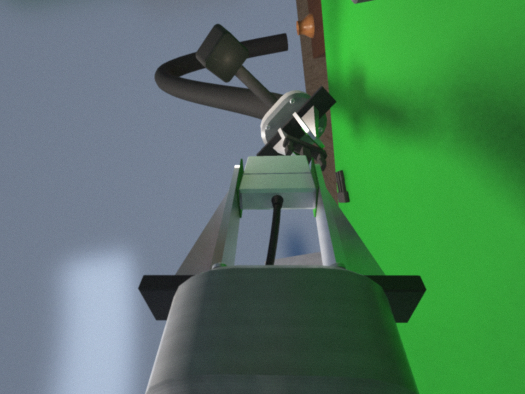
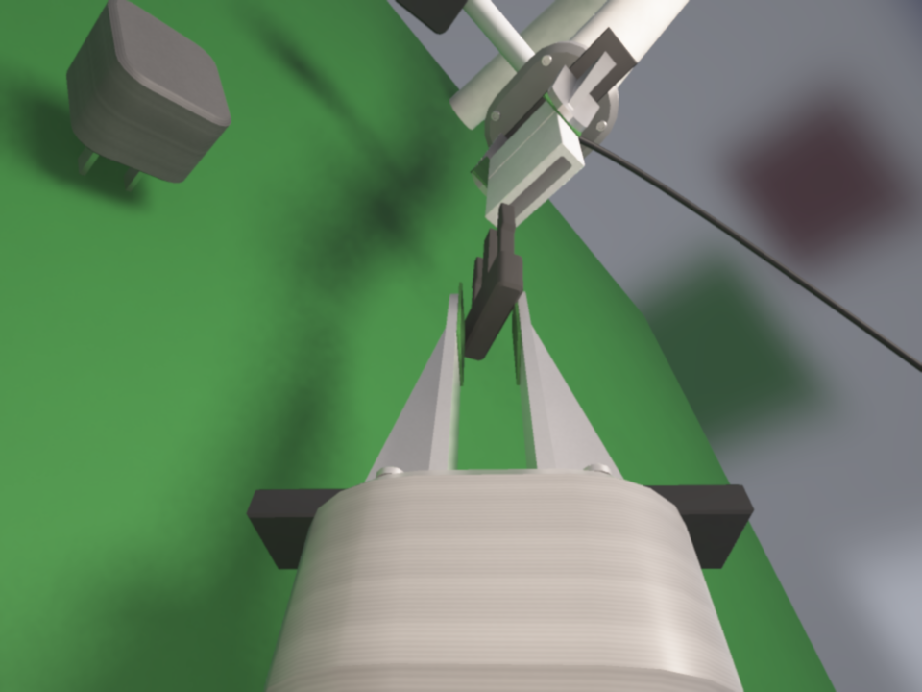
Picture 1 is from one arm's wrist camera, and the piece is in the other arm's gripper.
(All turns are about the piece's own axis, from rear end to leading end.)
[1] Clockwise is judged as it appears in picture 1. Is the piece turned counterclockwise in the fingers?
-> yes
